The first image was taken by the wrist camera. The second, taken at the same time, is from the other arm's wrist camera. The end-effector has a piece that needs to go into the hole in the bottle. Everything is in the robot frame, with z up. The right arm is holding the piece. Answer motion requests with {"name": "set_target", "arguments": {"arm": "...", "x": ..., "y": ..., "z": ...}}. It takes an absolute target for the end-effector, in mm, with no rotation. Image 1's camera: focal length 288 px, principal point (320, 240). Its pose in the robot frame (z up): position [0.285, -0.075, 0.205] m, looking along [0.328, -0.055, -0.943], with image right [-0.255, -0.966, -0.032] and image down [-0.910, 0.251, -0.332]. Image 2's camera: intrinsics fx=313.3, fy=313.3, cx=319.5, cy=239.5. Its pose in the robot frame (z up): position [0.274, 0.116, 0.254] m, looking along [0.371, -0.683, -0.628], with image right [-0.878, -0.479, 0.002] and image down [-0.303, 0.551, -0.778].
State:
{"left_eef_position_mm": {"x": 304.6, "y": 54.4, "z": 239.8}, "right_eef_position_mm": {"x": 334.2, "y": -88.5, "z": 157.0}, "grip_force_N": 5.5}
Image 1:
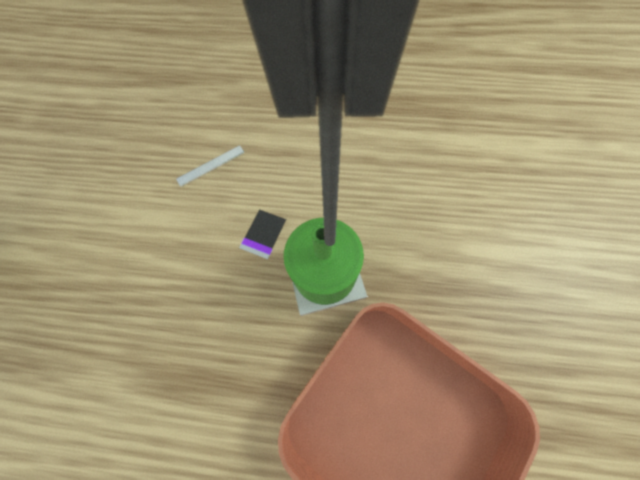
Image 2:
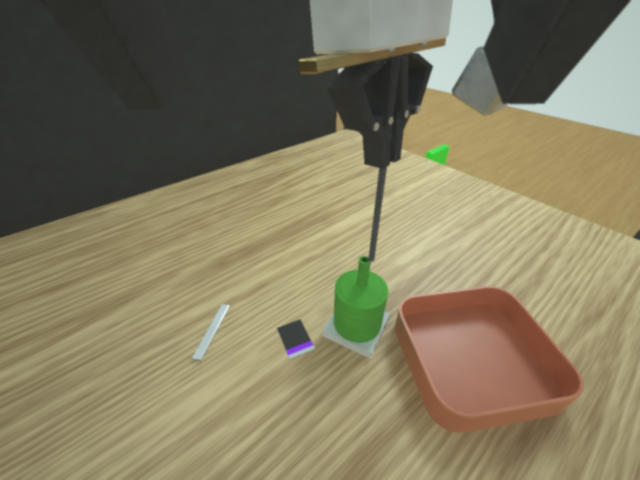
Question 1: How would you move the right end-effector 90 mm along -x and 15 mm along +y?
{"name": "set_target", "arguments": {"arm": "right", "x": 244.2, "y": -73.5, "z": 157.0}}
